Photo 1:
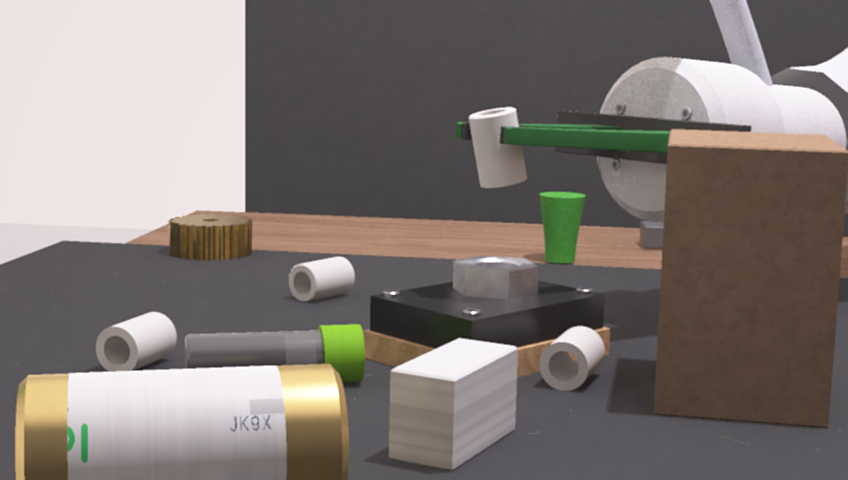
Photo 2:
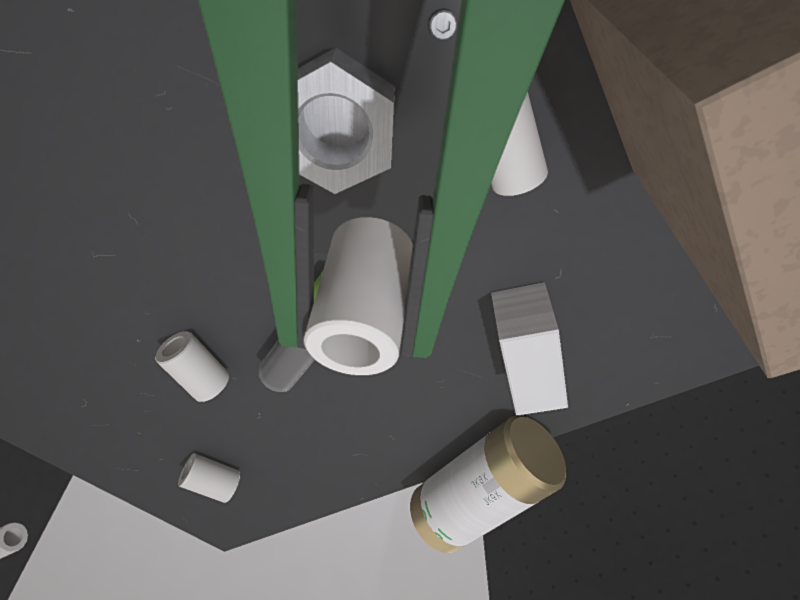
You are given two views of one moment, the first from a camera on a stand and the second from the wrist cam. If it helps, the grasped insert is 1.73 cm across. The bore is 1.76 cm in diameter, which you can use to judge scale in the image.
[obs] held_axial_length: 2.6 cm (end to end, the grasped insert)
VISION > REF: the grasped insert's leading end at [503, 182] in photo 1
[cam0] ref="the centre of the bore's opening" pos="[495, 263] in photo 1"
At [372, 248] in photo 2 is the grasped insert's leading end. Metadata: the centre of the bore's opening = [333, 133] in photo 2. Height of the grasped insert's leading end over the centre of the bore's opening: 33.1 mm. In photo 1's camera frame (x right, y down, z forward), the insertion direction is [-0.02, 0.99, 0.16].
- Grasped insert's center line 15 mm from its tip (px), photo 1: [497, 142]
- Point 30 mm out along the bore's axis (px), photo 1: [498, 185]
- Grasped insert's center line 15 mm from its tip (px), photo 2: [360, 303]
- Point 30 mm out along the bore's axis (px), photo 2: [316, 196]
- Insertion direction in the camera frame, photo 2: [0.02, -0.66, 0.75]
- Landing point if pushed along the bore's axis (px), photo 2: [379, 172]
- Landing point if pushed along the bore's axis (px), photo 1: [500, 270]

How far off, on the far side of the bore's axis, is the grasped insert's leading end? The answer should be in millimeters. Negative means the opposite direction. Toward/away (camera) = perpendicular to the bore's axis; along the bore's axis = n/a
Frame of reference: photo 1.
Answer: -15

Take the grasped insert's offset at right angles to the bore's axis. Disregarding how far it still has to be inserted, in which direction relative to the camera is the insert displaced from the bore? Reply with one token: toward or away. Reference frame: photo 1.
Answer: toward

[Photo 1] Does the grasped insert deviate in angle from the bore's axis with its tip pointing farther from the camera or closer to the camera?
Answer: Farther

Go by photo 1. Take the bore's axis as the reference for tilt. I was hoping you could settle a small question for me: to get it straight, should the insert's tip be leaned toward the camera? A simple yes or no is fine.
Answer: Yes

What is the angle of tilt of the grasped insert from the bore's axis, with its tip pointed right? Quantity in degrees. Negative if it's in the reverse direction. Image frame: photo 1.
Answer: +11

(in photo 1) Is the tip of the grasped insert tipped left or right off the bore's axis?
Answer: Right
